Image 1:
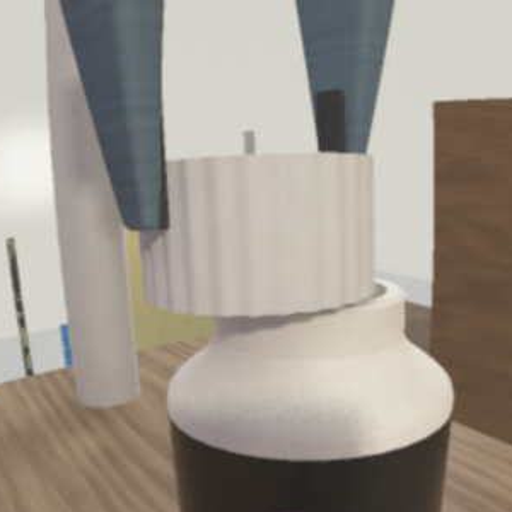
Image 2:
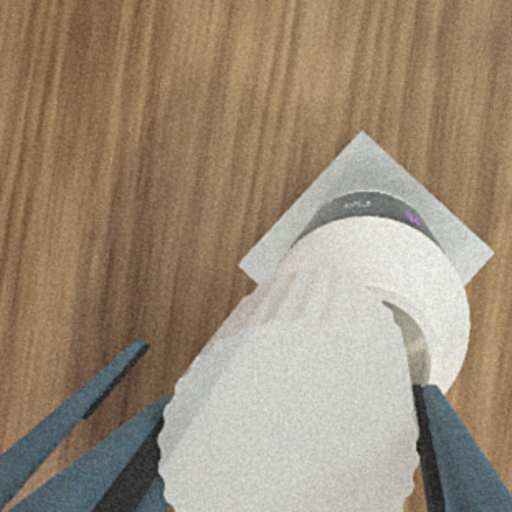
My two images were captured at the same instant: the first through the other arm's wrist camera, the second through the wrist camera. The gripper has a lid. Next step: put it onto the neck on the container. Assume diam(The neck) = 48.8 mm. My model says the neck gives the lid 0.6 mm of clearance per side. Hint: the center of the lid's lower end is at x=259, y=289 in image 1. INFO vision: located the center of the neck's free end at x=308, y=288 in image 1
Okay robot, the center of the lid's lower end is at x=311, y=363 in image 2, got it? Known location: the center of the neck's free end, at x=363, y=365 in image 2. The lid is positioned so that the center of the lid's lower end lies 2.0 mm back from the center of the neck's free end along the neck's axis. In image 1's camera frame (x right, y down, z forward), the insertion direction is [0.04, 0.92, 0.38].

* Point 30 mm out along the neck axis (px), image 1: x=305, y=170
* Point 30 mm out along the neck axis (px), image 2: x=361, y=445
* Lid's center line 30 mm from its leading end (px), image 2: x=290, y=444
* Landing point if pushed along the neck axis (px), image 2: x=312, y=359
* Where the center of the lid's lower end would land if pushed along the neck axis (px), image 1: x=259, y=297
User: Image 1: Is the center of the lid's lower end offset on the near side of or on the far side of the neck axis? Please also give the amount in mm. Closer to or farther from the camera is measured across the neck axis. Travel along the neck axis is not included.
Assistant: Near side, 9 mm
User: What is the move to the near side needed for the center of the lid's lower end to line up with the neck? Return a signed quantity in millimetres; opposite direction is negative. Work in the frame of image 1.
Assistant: -9
